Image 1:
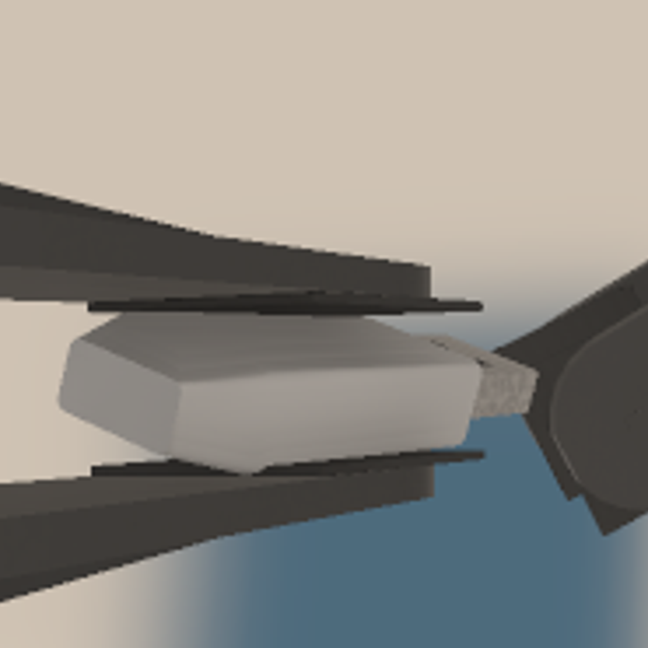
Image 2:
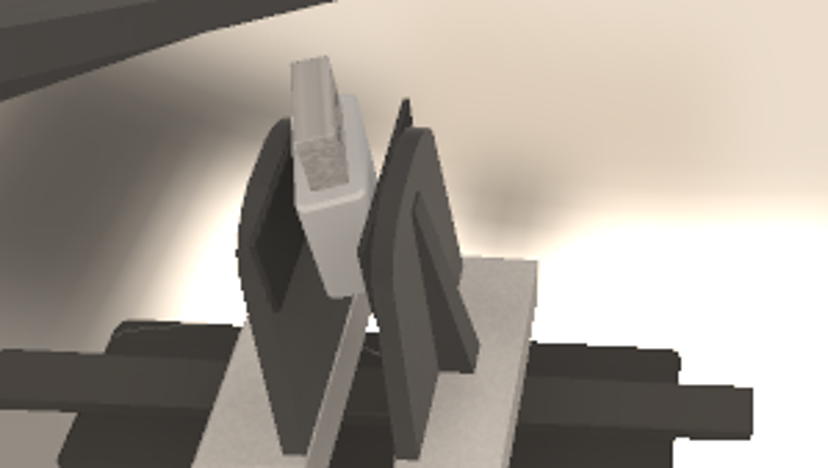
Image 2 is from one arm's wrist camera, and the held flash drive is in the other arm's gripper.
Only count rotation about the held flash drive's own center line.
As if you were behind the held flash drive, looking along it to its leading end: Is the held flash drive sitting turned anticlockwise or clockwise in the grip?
clockwise
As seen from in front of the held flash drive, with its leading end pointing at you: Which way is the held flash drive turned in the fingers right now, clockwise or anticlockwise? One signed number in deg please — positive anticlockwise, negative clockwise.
20
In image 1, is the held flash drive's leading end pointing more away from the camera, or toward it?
away
